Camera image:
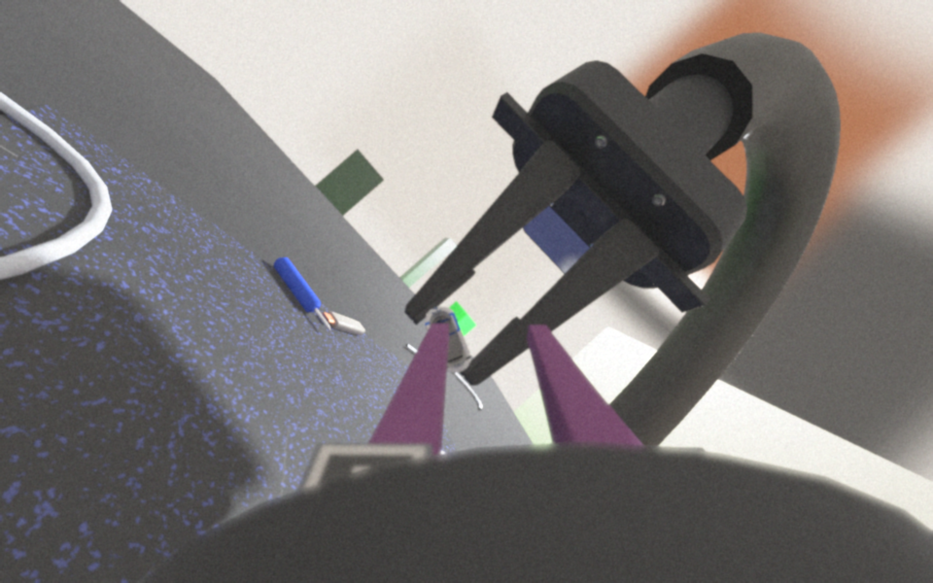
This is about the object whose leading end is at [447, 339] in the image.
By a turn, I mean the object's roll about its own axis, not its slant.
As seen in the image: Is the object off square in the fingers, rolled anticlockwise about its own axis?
no

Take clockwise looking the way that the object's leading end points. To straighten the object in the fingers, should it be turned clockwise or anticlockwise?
clockwise

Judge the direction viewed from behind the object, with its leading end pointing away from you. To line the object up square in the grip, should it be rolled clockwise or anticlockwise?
clockwise
